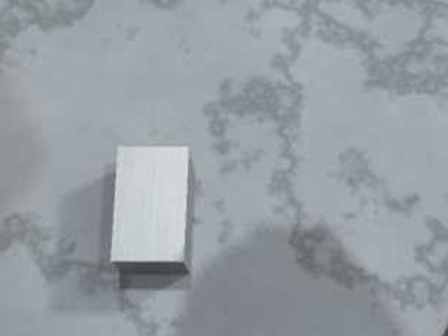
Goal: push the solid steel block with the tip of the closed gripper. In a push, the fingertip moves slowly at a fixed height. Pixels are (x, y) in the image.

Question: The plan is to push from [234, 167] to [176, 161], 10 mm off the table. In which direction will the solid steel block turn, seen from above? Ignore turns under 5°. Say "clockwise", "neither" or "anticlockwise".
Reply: anticlockwise
